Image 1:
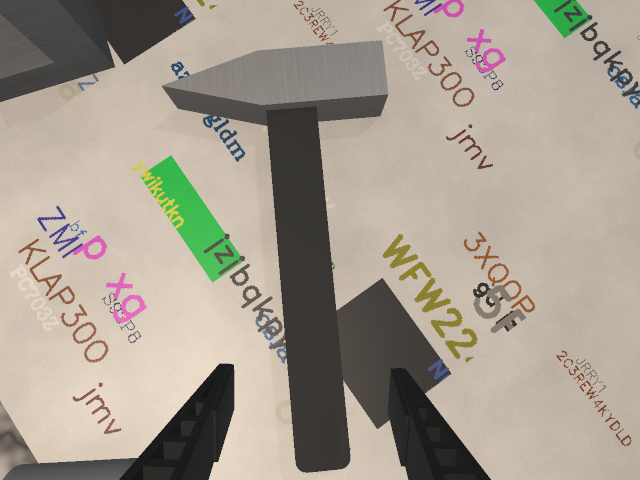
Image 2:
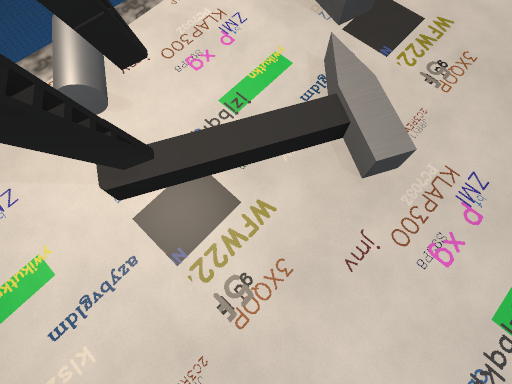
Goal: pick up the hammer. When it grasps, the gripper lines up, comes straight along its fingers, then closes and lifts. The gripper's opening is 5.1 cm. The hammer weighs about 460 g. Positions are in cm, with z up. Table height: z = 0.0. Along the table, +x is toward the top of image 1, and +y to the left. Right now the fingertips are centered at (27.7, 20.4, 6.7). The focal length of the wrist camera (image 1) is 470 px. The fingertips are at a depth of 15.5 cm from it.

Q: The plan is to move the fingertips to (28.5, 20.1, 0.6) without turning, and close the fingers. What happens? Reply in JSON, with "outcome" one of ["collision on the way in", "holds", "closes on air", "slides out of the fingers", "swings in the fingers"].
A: {"outcome": "swings in the fingers"}

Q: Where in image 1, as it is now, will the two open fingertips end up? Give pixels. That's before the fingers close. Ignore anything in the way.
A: (264, 342) and (374, 345)

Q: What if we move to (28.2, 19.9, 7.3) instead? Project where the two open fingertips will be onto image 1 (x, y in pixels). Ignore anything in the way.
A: (245, 374) and (406, 378)

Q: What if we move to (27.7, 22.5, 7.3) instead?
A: (164, 390) and (325, 394)

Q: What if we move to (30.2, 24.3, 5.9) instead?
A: (129, 308) and (273, 312)

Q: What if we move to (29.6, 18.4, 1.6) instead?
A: (300, 319) and (415, 322)

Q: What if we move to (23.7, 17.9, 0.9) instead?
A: (311, 455) and (426, 457)
